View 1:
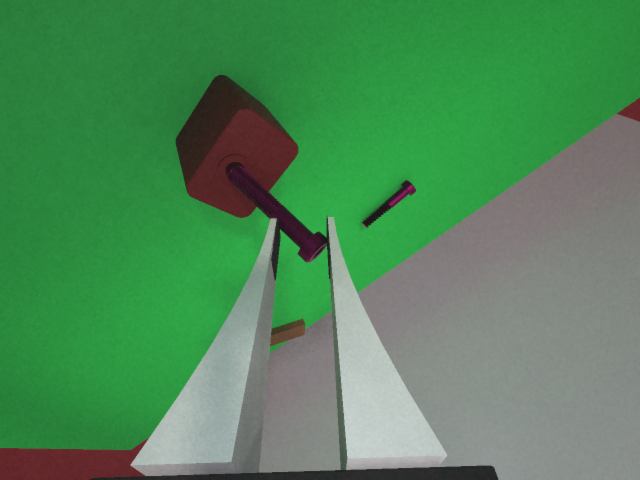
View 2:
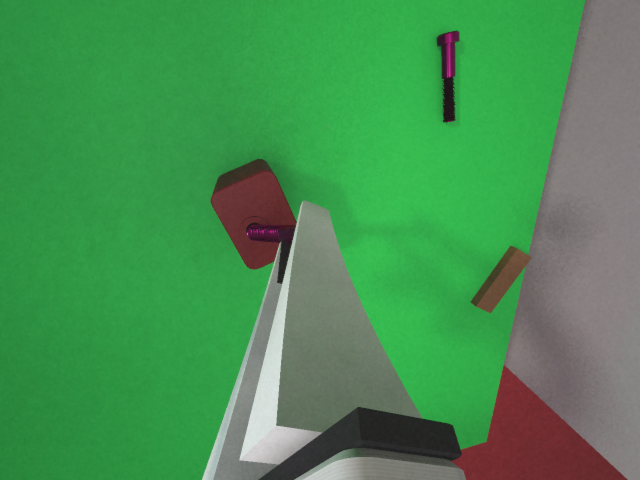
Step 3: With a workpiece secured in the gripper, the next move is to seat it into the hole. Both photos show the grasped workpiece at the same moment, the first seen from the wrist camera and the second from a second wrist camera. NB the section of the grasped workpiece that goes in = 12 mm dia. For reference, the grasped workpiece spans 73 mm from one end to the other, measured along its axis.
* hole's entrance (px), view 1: (235, 170)
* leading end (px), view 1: (234, 172)
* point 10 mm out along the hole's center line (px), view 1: (238, 178)
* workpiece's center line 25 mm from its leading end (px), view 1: (262, 198)
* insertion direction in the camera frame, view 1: [-0.41, -0.63, 0.66]
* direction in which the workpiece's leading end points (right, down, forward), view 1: [-0.72, -0.67, 0.19]
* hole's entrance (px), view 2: (254, 230)
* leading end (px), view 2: (253, 232)
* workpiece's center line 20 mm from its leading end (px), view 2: (269, 233)
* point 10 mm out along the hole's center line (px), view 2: (255, 235)
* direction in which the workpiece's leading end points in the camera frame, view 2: [-0.68, -0.04, 0.73]
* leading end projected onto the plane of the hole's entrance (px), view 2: (253, 231)
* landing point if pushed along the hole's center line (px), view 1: (233, 170)
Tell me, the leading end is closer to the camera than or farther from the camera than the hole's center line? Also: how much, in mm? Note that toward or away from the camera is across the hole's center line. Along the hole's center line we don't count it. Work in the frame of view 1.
0.7 mm closer
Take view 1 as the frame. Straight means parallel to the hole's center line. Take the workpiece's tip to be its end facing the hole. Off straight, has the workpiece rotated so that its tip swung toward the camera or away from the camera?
Toward the camera
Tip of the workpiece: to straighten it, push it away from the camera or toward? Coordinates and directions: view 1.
Away
